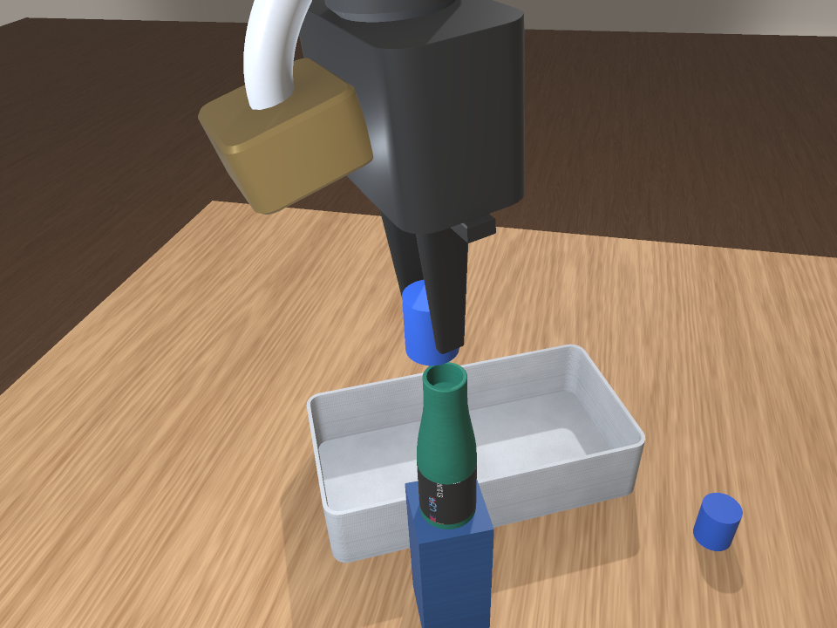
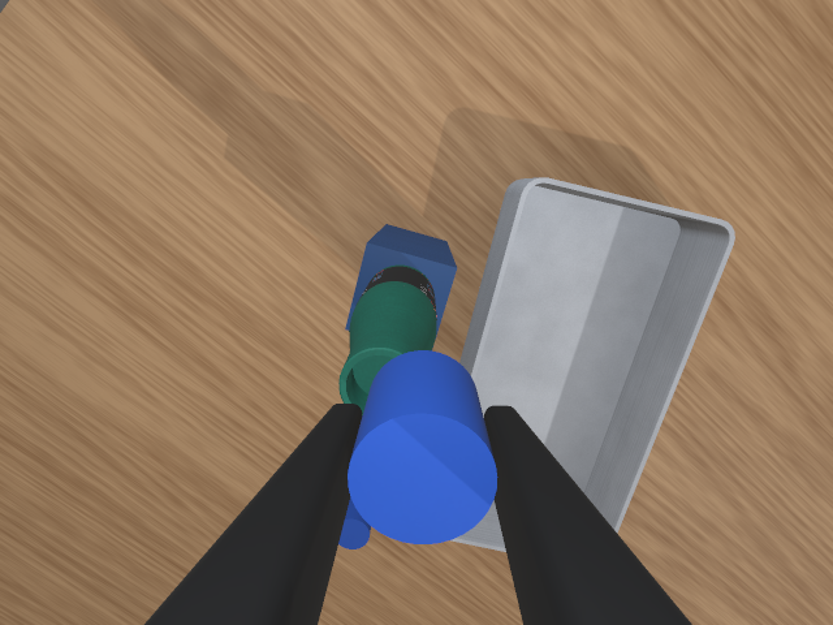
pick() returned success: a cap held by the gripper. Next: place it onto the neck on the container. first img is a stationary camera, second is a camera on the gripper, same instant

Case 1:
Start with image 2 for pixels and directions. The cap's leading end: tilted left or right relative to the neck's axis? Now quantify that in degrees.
0°
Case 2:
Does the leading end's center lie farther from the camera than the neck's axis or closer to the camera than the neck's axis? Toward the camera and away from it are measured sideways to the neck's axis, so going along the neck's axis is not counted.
closer
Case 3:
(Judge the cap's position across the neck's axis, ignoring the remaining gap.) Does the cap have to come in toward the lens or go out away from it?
out
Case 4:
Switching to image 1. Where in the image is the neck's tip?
(444, 375)
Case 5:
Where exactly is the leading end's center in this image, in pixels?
(432, 348)
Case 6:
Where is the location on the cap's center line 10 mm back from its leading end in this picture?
(431, 330)
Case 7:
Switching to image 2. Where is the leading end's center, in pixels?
(423, 401)
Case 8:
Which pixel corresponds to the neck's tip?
(380, 387)
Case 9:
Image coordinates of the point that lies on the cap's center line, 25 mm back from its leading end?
(422, 470)
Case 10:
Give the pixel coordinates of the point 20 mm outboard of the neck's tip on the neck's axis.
(370, 431)
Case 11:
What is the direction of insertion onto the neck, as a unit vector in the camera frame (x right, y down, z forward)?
[0.02, -0.26, 0.97]
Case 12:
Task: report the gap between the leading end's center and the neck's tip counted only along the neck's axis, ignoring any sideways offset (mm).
8.1 mm
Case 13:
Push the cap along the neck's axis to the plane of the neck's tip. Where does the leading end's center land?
(423, 385)
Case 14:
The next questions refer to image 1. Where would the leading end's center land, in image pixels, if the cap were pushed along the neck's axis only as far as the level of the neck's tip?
(432, 363)
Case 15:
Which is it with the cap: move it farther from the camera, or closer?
Move it closer to the camera, 8.5 mm.
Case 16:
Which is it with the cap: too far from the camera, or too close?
Too far from the camera, 8.5 mm.
